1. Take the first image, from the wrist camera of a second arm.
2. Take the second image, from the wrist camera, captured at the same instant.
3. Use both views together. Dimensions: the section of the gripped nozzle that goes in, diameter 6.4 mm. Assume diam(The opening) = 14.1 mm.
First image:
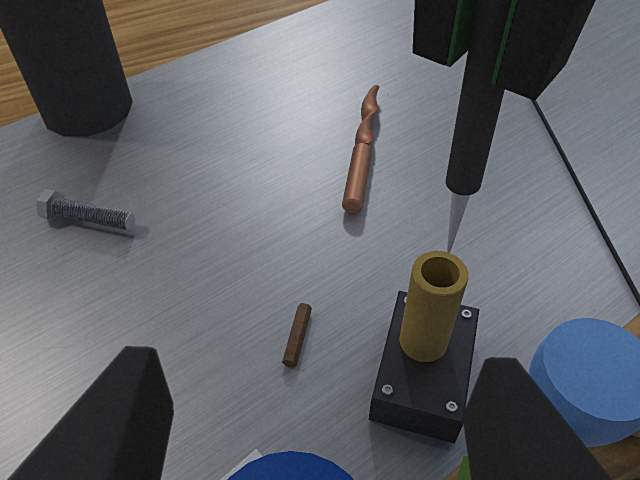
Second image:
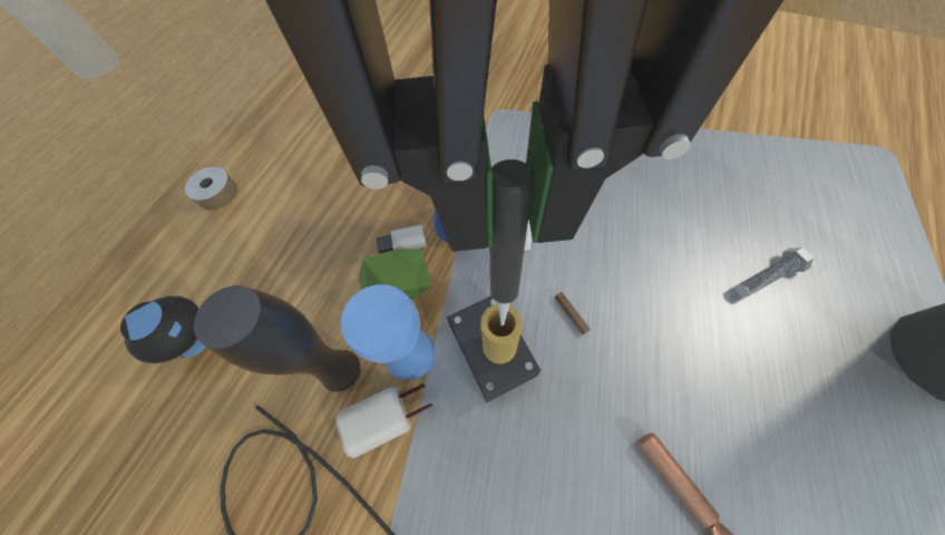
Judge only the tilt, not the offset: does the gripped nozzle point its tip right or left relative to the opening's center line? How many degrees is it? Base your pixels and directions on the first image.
right, 1.4 degrees
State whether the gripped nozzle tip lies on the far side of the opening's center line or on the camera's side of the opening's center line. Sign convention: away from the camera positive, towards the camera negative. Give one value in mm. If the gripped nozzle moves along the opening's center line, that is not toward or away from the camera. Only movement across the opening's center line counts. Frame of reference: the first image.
3.1
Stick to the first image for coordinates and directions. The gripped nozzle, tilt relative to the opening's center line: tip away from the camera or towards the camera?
away
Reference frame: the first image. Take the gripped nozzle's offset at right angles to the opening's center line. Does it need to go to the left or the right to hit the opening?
left
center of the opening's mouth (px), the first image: [440, 271]
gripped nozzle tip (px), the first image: [448, 251]
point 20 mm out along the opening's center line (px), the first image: [448, 236]
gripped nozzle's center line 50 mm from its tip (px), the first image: [470, 150]
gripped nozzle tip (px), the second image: [502, 324]
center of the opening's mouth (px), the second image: [501, 322]
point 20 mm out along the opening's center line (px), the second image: [502, 309]
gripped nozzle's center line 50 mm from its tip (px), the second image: [505, 273]
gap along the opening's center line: 8.5 mm
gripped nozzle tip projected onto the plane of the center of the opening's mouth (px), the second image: [502, 329]
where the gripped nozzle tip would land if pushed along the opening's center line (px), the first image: [445, 266]
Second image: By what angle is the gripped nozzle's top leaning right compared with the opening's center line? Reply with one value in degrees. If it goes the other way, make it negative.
-0.4
